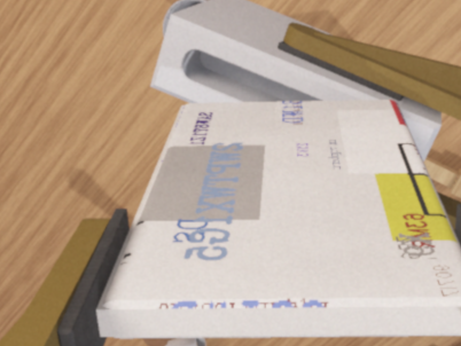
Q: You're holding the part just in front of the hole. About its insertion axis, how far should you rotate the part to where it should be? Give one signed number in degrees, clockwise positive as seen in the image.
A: +21°
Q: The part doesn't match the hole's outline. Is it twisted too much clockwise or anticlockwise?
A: anticlockwise
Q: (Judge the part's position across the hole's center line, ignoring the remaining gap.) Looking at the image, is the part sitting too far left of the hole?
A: No
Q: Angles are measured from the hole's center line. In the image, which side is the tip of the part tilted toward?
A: Left
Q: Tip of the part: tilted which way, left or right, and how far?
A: 11° to the left
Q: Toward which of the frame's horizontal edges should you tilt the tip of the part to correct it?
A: Toward the bottom edge
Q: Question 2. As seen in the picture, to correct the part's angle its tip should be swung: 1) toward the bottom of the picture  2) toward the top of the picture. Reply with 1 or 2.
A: 1
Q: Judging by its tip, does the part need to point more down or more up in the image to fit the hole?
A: down
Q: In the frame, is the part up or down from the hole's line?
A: It's down from the line in the frame.
